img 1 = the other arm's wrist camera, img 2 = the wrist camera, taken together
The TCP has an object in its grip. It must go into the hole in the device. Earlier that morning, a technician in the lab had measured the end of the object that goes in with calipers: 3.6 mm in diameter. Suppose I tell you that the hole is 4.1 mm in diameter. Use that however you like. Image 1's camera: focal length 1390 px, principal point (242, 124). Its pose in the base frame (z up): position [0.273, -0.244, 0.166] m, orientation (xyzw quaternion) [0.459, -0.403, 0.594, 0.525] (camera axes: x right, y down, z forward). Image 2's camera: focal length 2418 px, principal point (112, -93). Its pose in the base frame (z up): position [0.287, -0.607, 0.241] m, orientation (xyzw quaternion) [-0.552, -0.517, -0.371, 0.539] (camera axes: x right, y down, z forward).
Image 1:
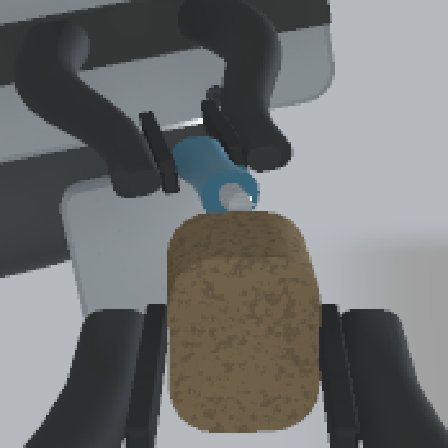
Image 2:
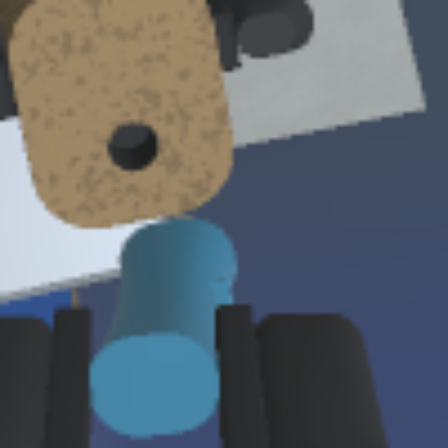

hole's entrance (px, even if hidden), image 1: (239, 262)
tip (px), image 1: (240, 205)
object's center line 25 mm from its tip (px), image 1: (199, 160)
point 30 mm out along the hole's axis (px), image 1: (227, 188)
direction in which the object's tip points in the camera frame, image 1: [0.25, 0.22, -0.94]
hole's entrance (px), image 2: (133, 146)
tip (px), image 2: (183, 236)
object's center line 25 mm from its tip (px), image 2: (155, 375)
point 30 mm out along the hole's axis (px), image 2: (179, 281)
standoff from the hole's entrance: 21.1 mm
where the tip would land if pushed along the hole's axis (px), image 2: (150, 146)
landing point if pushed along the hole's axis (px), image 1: (250, 260)
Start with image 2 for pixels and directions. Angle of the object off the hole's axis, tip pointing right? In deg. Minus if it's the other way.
11
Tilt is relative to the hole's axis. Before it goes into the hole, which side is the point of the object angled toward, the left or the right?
It's angled toward the right.
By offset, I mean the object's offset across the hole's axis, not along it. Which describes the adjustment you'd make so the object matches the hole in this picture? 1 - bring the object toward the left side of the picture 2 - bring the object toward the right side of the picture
1
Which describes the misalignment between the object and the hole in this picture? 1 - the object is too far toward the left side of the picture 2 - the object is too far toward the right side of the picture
2
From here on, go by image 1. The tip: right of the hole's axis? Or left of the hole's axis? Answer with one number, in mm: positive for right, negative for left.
1.4
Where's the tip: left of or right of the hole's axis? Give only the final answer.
right
